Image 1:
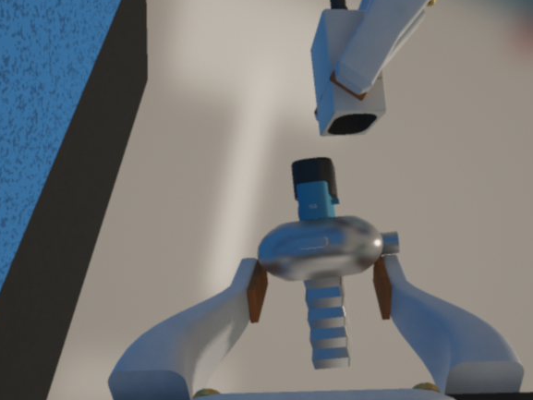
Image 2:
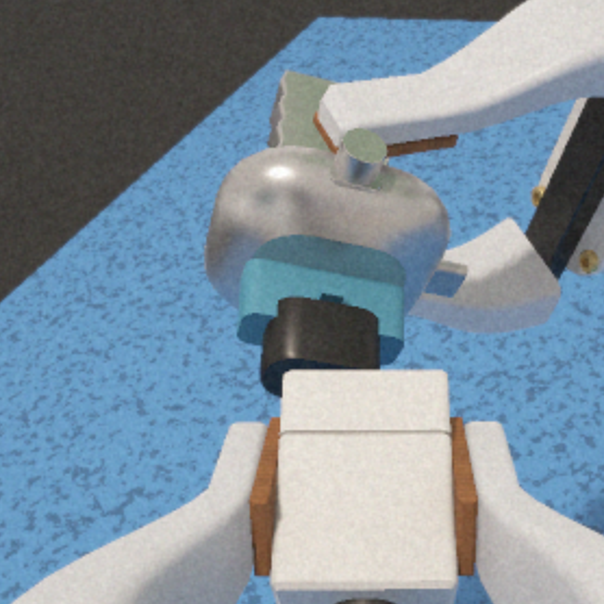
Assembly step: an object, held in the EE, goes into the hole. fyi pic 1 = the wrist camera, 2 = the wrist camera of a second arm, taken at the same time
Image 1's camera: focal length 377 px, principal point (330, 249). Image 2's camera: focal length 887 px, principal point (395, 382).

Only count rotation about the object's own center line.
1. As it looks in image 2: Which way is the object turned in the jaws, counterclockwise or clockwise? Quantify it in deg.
5.8° clockwise
